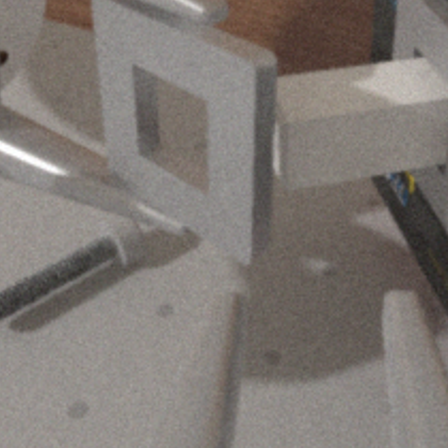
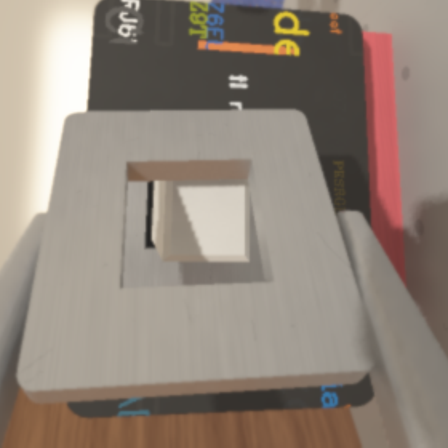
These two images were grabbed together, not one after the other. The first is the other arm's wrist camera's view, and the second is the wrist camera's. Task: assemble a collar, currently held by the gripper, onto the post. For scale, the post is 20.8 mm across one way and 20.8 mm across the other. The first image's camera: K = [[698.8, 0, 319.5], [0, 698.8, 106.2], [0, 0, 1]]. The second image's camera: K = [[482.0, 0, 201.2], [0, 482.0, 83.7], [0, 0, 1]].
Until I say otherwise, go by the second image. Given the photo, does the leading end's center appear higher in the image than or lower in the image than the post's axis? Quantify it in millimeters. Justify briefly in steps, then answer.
Leading end at (191, 235), post at (208, 216)
Gap along the axis ≈ 19.1 mm
Pushed straight on, it lands at (181, 226)
Its miss has a component of 10.4 px down in the image
Scale that way ≈ 4.4 px/mm
Offset = 10.4 / 4.4 = 2.4 mm
Answer: 2.4 mm lower
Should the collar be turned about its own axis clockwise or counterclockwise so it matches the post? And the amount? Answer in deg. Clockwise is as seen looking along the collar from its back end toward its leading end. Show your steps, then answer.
Across its leading end, its midline runs from (50, 240) to (325, 230)
Matched to the post, that would run from (51, 236) to (326, 234)
So it's rolled about 2° counterclockwise
Answer: 2° clockwise
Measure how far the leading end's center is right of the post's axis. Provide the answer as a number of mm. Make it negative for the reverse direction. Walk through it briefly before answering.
Leading end at (191, 235), post at (208, 216)
Gap along the axis ≈ 19.1 mm
Pushed straight on, it lands at (181, 226)
Its miss has a component of 27.7 px left
Scale that way ≈ 4.2 px/mm
Offset = 27.7 / 4.2 = 6.6 mm
Answer: -6.6
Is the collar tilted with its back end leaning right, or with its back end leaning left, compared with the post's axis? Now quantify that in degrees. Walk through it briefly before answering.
Leading end at (191, 235)
10 mm back along its center line: (194, 207)
If it were straight, that would be at (199, 241)
The difference has a component of 3.7 px left
At about 5.54 px/mm, that's 3.7 / 5.54 = 0.7 mm
Its back end leans asin(0.7 / 10) = 4° that way, so its leading end points right
Answer: 4° left
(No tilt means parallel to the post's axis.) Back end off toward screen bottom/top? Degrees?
Toward screen top, 35°
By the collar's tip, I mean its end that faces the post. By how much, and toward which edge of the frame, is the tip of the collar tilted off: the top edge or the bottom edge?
35° toward the bottom edge
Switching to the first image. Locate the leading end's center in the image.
(192, 119)
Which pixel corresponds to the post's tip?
(271, 134)
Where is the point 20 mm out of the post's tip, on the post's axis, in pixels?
(192, 147)
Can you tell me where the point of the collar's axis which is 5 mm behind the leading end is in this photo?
(176, 126)
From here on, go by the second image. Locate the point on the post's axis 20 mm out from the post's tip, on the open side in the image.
(225, 222)
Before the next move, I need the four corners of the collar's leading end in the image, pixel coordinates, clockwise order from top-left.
(69, 132), (297, 129), (368, 383), (23, 405)
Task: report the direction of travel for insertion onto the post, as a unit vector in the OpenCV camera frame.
[-0.15, 0.20, 0.97]
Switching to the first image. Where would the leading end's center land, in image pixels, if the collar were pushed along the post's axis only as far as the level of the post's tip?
(268, 108)
